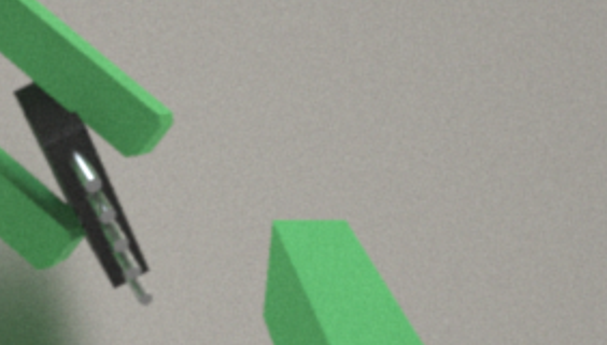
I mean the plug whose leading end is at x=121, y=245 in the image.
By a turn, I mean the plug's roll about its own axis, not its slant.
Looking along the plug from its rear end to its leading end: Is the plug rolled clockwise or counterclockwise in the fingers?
Counterclockwise
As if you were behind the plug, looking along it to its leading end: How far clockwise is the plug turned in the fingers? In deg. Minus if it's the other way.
-29.9
